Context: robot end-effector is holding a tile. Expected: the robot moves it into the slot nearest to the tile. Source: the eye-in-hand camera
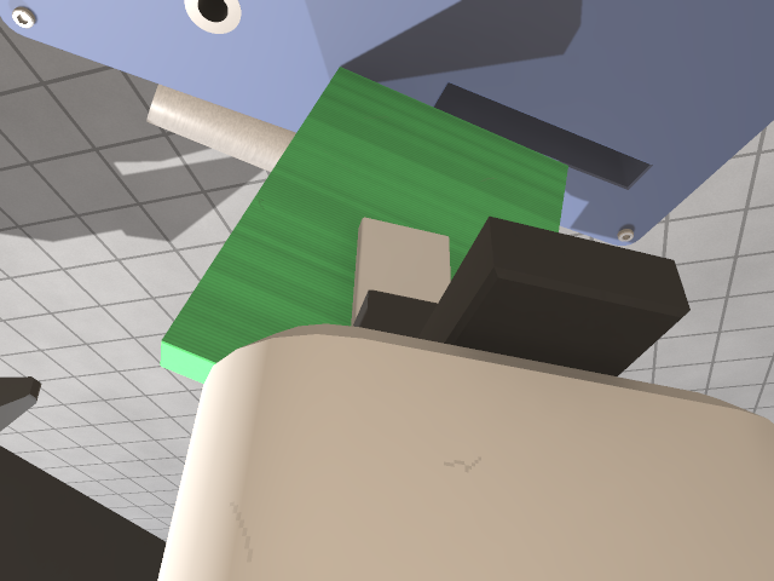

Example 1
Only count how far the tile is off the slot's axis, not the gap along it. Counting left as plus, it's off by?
21.2 mm

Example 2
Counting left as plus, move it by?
-21.2 mm

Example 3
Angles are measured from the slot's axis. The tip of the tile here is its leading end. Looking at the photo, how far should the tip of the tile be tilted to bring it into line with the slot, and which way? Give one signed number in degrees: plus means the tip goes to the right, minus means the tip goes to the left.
-12°

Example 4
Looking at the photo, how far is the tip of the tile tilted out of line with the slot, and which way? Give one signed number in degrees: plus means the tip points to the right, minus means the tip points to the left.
12°

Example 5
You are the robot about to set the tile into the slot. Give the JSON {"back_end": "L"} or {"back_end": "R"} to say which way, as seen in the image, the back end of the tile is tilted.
{"back_end": "L"}

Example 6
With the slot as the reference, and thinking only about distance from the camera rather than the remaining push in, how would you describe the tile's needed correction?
Further from the camera

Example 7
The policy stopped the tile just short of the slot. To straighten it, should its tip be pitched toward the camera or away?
Its tip should be pitched toward the camera.

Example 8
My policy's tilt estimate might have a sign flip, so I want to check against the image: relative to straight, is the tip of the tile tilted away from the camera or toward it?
The tip is tilted away from the camera.

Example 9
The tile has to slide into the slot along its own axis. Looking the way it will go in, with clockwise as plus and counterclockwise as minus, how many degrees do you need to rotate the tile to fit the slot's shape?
+7°
